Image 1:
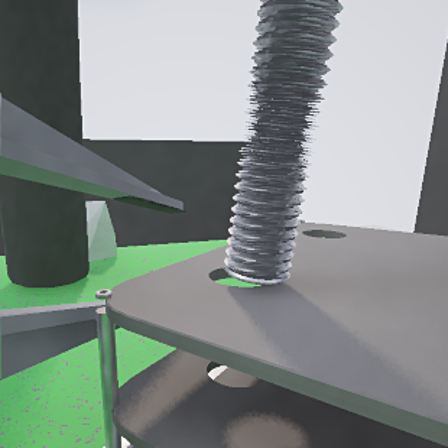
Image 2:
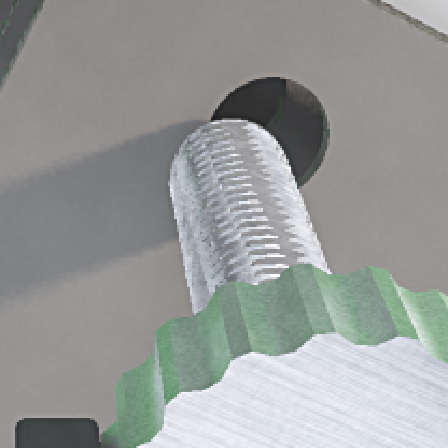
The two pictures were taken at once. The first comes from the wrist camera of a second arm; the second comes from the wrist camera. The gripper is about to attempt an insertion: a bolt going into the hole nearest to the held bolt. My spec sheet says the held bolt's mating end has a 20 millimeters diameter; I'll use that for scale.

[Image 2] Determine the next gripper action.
Tilt the bolt's tail end 3° right and 6° up in the image, pivoting on its tip. Shift the bolt 7 mm right and 5 mm up in the image. Then guide it straight in.
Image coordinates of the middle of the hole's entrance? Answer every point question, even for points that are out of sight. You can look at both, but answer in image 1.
(241, 276)
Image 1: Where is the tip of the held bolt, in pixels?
(255, 273)
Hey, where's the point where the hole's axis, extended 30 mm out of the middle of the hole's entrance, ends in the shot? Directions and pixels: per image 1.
(245, 181)
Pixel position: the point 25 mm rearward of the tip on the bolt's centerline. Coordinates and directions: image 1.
(269, 190)
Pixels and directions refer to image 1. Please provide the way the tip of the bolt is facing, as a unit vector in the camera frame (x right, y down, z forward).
[-0.09, 0.93, 0.36]
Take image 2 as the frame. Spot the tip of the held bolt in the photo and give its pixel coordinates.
(227, 172)
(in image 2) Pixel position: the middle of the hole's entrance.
(267, 139)
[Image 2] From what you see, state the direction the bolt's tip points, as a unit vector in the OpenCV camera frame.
[0.03, -0.53, 0.85]
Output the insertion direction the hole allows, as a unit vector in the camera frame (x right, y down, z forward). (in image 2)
[-0.03, -0.44, 0.90]
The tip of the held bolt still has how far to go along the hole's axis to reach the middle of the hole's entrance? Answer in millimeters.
3 mm
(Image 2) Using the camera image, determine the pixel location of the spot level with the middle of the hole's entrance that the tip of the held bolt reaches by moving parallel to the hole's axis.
(223, 167)
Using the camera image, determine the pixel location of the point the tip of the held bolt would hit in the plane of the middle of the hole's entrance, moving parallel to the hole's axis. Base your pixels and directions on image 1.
(255, 283)
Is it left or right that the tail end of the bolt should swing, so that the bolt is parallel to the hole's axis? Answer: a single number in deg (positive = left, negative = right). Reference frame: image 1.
+6
